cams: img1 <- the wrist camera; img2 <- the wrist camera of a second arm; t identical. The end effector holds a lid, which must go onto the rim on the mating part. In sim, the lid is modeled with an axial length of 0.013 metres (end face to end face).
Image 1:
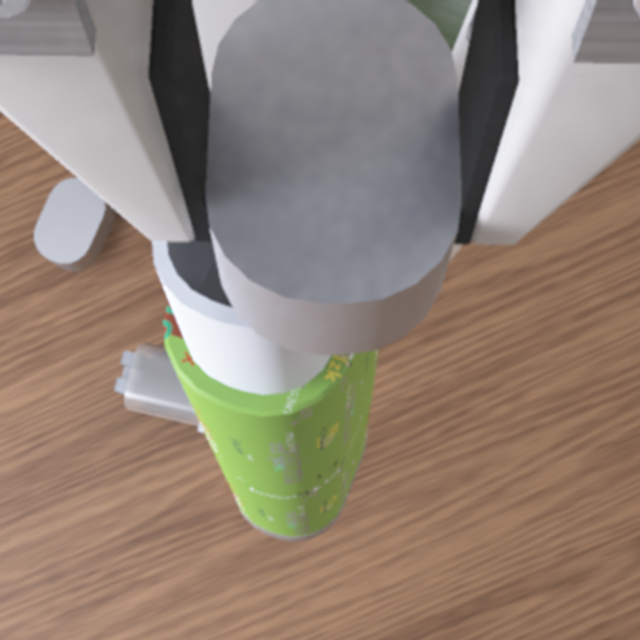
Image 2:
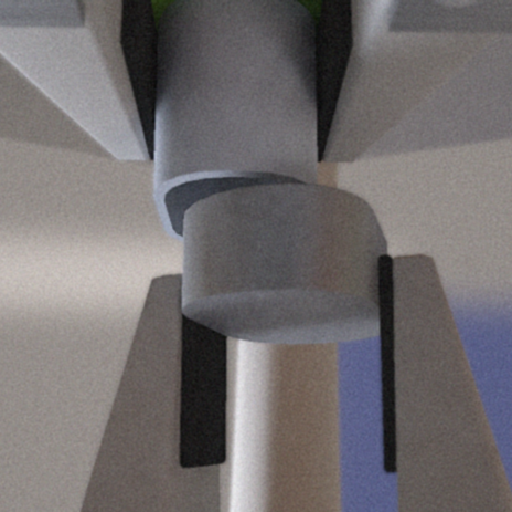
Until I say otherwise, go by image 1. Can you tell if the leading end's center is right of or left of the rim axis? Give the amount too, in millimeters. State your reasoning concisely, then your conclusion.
Leading end at (332, 204), rim at (268, 194)
Gap along the axis ≈ 2.7 mm
Pushed straight on, it lands at (332, 216)
Its miss has a component of 62.8 px right
Scale that way ≈ 8.29 px/mm
Offset = 62.8 / 8.29 = 7.6 mm
Answer: 7.6 mm right
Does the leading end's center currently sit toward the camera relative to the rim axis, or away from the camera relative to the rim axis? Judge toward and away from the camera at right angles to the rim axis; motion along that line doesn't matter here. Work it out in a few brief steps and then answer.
Image 1: leading end at (332, 204), rim at (268, 194)
Image 2: leading end at (291, 234), rim at (235, 216)
Let g be the gap along the axis, d the offset away from image 1's camera, and s the offset to the right in image 1
s ≈ 7.6 mm
In image 1 it looks -1.9 mm out along the axis: 0.51 g + 0.86 d - 0.05 s = -1.9
In image 2 it looks 2.6 mm out along the axis: 0.95 g - 0.29 d - 0.13 s = 2.6
Solving: g = 2.7 mm, d = -3.4 mm
Answer: Toward
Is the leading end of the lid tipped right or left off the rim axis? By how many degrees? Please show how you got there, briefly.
Leading end at (332, 204)
10 mm back along its center line: (334, 153)
If it were straight, that would be at (332, 155)
The difference has a component of 1.6 px right
At about 9.33 px/mm, that's 1.6 / 9.33 = 0.2 mm
Its back end leans asin(0.2 / 10) = 1° that way, so its leading end points left
Answer: 1° left
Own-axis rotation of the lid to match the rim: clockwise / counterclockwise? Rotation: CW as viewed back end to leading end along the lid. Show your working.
Across its leading end, its midline runs from (221, 202) to (443, 206)
Matched to the rim, that would run from (229, 169) to (437, 239)
So it's rolled about 20° counterclockwise
Answer: Clockwise
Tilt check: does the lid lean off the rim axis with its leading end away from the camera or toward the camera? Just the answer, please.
Toward
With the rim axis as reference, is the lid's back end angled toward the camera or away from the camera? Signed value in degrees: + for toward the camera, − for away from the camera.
-2
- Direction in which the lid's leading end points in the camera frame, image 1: [-0.03, 0.28, 0.96]
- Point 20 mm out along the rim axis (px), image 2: (234, 350)
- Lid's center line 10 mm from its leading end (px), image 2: (292, 300)
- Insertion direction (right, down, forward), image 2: [0.00, -0.99, 0.15]
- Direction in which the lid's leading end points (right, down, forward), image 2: [0.00, -0.98, 0.18]
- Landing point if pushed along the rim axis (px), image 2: (291, 216)
